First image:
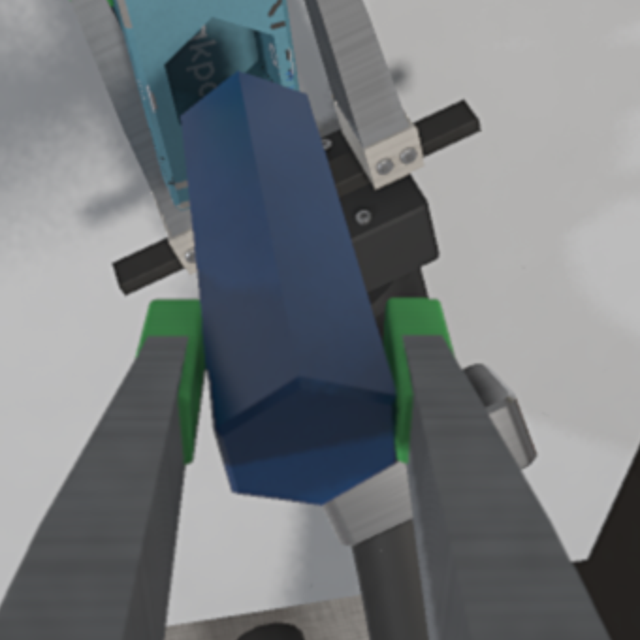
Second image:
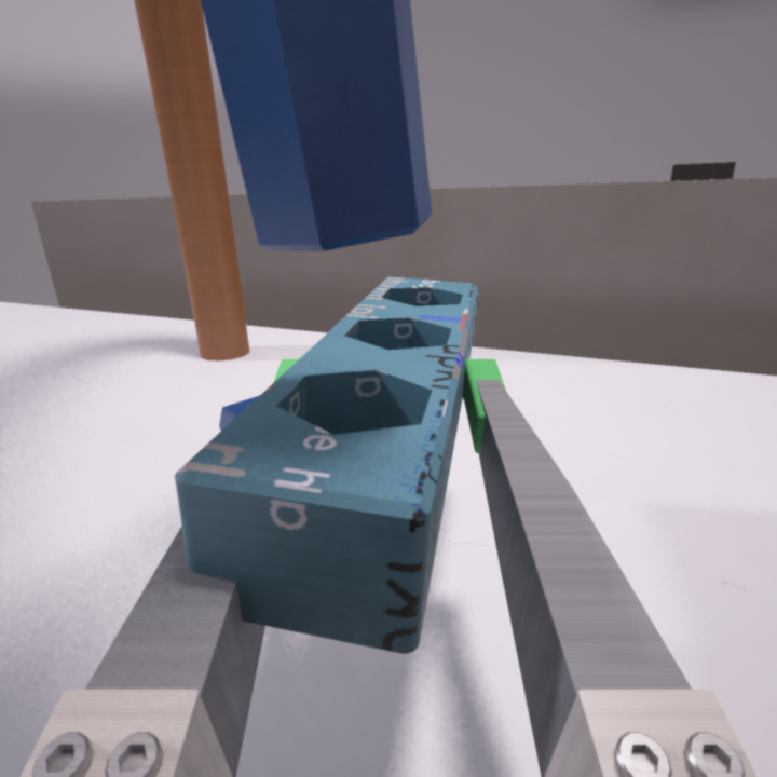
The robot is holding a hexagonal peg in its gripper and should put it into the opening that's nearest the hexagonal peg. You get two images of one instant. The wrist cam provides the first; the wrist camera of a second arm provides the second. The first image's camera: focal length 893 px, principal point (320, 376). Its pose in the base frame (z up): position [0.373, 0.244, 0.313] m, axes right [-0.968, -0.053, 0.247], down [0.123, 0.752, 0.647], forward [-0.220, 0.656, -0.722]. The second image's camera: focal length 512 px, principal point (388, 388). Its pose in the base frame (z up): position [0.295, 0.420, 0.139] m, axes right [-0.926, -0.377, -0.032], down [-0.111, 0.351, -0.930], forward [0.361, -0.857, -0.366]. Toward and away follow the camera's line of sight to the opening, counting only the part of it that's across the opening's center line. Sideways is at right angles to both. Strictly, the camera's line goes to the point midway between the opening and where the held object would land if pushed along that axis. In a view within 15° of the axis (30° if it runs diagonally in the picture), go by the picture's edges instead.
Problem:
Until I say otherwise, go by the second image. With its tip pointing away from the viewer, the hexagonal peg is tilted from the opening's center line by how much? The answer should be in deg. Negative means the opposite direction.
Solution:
0.1
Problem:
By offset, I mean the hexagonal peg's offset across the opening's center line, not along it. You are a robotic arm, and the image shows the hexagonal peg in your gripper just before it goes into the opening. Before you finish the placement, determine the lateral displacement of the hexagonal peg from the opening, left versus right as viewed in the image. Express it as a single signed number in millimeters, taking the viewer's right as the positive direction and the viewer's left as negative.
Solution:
-1.7 mm
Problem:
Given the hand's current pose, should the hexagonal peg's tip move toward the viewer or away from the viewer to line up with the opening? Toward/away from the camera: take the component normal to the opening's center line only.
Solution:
toward
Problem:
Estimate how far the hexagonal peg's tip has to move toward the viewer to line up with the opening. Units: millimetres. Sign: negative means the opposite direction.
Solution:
1.8
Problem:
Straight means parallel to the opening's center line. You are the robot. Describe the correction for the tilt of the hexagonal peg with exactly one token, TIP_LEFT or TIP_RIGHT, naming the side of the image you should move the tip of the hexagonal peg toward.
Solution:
TIP_LEFT
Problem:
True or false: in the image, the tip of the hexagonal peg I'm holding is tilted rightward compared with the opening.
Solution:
True
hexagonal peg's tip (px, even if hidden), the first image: (249, 134)
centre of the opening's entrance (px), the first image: (225, 80)
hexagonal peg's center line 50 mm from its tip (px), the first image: (277, 278)
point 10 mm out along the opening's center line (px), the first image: (235, 97)
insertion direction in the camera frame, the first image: [-0.32, -0.64, 0.70]
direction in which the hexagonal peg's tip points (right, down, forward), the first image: [-0.16, -0.72, 0.68]
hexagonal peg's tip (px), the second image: (350, 235)
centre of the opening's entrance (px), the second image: (357, 397)
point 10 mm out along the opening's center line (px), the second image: (358, 350)
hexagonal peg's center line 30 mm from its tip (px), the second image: (316, 36)
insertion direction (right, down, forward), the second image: [-0.04, 0.92, 0.40]
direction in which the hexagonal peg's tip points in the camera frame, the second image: [0.14, 0.90, 0.40]
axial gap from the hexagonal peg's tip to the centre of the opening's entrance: 30.9 mm
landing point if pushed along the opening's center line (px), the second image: (349, 393)
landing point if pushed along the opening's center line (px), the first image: (216, 78)
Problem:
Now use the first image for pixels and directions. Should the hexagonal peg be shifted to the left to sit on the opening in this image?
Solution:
No
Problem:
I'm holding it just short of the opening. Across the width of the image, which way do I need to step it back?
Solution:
To the right.
